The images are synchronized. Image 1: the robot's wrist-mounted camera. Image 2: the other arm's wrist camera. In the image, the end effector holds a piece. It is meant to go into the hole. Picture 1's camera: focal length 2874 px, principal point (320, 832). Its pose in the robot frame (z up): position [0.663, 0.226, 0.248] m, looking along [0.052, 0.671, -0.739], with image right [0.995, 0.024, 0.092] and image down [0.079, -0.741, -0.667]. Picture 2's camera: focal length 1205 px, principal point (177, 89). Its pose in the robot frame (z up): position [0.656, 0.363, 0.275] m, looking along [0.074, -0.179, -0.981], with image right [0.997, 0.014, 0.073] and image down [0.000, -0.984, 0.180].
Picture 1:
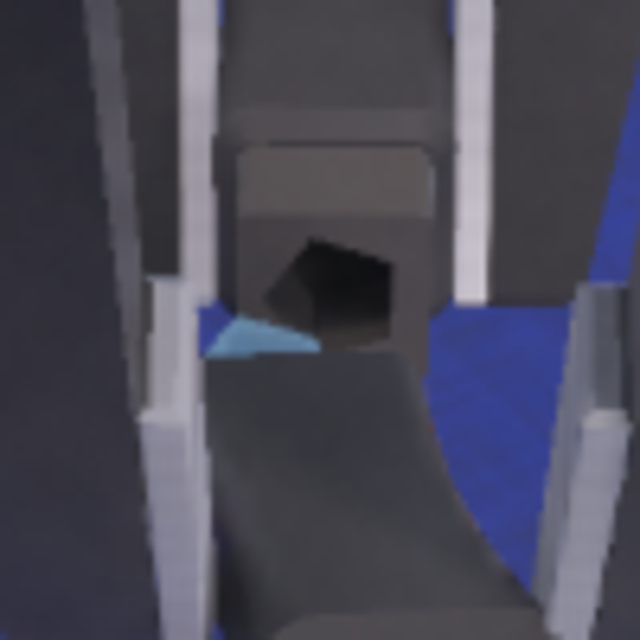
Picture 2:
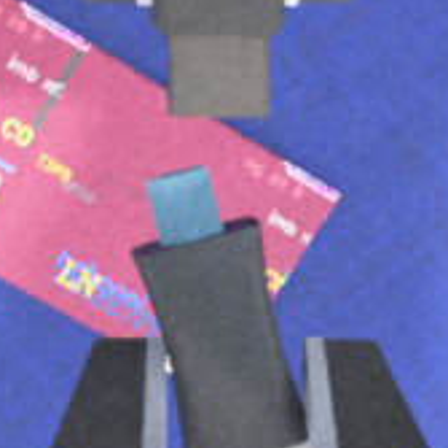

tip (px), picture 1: (252, 373)
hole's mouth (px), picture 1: (333, 299)
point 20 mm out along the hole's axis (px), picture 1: (331, 522)
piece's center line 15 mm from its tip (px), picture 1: (329, 540)
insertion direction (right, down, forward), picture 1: [0.01, -0.63, 0.78]
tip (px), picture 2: (177, 172)
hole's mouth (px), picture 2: (217, 114)
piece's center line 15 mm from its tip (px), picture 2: (216, 321)
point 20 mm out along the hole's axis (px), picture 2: (217, 320)
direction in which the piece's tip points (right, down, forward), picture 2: [-0.25, -0.97, -0.02]
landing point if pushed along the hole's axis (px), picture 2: (178, 114)
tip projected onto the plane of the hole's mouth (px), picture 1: (255, 314)
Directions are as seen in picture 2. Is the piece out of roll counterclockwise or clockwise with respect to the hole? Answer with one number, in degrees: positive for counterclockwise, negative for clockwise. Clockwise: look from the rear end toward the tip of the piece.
-6
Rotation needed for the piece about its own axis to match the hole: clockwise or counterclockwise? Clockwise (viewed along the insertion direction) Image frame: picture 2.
counterclockwise
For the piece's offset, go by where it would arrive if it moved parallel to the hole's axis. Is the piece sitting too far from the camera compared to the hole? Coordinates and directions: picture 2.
Yes
